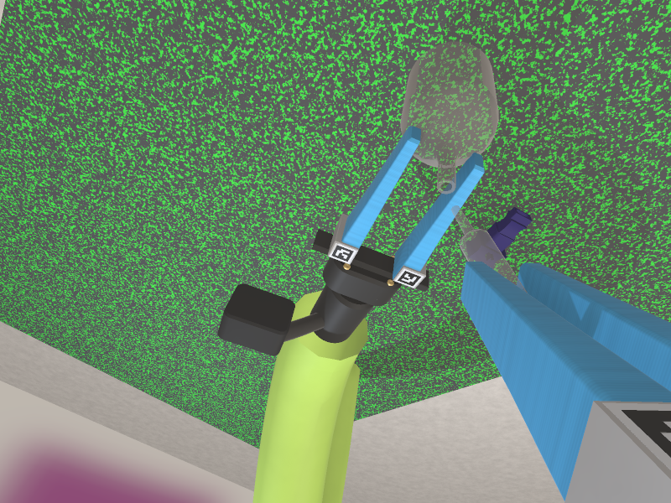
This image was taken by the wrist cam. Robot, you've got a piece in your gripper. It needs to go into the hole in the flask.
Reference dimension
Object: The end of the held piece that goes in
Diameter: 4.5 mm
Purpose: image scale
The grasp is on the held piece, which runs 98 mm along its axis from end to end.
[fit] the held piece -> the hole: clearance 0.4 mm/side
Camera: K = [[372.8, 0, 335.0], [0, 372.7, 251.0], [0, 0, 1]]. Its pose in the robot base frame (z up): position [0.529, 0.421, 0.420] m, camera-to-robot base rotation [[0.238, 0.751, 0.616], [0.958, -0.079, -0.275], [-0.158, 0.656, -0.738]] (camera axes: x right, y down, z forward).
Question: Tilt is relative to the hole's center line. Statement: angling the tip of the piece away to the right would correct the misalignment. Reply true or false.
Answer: true

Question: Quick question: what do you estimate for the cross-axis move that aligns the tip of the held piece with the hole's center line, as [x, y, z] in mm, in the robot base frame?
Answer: [-0.1, -4.0, -0.3]

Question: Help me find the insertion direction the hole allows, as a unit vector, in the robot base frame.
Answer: [-0.12, 0.08, -0.99]

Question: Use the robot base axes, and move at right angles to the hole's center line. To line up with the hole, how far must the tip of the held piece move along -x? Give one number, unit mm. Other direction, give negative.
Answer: 0

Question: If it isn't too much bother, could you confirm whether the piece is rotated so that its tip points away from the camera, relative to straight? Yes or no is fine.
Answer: Yes

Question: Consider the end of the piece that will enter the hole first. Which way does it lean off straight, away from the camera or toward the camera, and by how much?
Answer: Away from the camera, 2°
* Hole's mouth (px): (446, 186)
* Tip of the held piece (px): (455, 208)
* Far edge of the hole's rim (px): (446, 191)
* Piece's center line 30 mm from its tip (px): (483, 255)
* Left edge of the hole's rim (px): (440, 187)
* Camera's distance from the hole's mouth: 18.8 cm
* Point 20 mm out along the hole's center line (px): (445, 215)
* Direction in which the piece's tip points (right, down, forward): [-0.13, -0.69, 0.72]
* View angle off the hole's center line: 39 degrees

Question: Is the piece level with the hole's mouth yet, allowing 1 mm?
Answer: No
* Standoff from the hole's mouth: 16 mm
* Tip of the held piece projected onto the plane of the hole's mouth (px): (455, 186)
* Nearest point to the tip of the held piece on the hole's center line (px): (445, 209)
